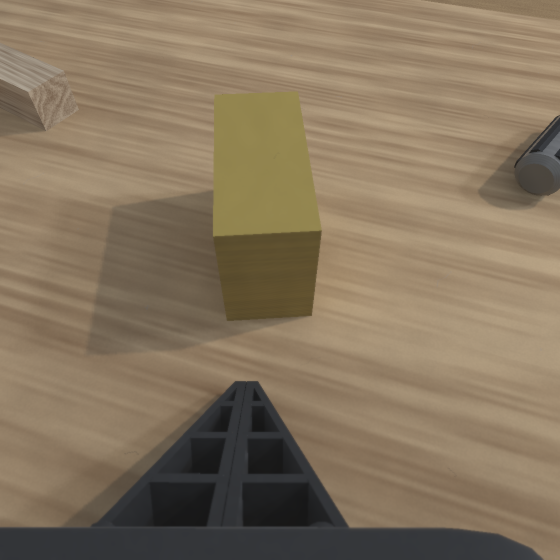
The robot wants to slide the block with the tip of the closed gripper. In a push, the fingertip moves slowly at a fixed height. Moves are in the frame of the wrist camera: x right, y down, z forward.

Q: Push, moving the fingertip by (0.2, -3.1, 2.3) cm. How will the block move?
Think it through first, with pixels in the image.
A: The push goes from (246, 388) to (256, 292).
In the image, it goes mostly up.
The center of mass is at (262, 204). Projected to the push's height, it's at (263, 239).
The push's line passes through the center of mass.
Pushing up, through the center of mass, slides it with almost no turn.
Answer: It slides along with almost no turn.

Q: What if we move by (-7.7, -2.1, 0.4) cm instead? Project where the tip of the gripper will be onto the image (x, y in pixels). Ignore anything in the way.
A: (19, 323)

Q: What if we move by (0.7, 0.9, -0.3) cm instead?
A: (268, 417)
